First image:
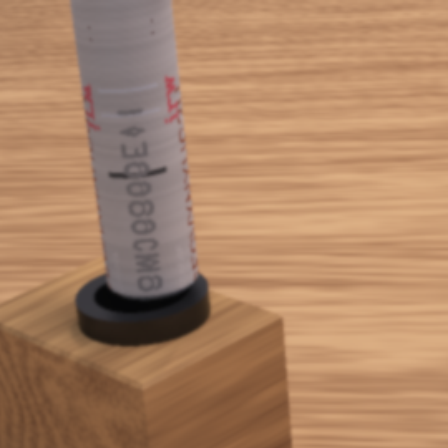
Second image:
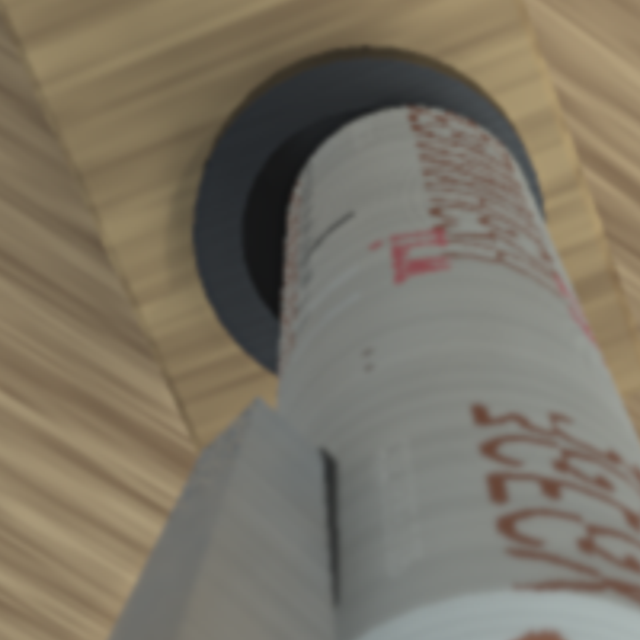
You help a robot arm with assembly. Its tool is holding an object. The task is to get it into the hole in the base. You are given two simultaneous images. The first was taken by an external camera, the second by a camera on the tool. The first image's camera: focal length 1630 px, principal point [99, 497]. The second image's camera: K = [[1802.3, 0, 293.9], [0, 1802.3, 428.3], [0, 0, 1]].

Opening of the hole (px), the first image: [141, 291]
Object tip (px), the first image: [153, 281]
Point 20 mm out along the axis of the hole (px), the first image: [134, 235]
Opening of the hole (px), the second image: [368, 235]
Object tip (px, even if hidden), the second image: [410, 225]
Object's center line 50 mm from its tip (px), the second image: [433, 359]
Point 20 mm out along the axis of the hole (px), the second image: [372, 282]
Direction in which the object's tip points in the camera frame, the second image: [0.01, -0.37, 0.93]
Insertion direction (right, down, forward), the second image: [0.01, -0.37, 0.93]
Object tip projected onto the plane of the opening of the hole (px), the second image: [409, 221]
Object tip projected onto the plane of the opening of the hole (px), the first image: [153, 286]

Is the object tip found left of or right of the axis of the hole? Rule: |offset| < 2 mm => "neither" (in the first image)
Right

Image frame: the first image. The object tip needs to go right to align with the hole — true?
No

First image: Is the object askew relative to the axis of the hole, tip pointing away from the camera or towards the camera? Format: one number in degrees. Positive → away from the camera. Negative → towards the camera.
0

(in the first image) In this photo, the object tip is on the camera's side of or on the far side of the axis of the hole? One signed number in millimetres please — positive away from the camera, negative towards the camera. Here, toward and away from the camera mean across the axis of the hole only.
3
